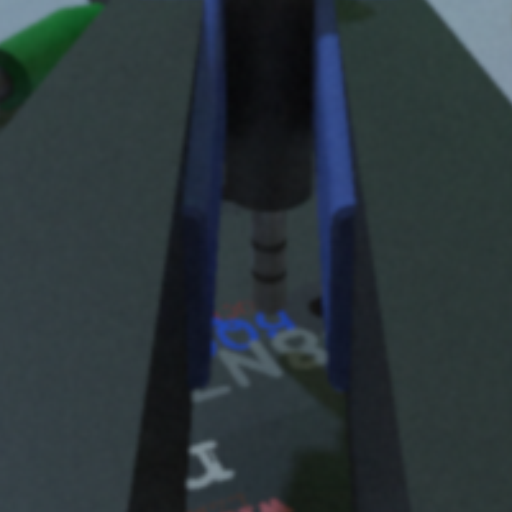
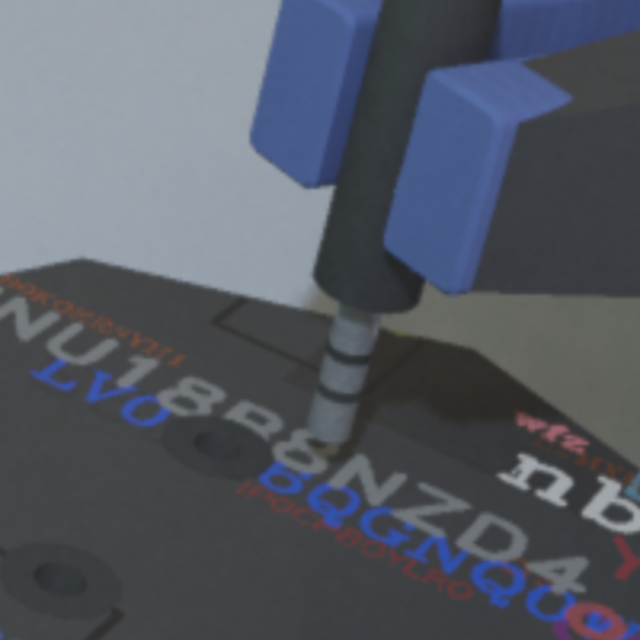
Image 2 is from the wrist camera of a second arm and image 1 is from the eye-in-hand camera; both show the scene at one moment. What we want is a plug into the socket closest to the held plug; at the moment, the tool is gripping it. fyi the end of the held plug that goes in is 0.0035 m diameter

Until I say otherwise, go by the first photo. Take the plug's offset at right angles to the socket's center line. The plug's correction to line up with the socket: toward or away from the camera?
Away

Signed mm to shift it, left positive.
-6.0 mm
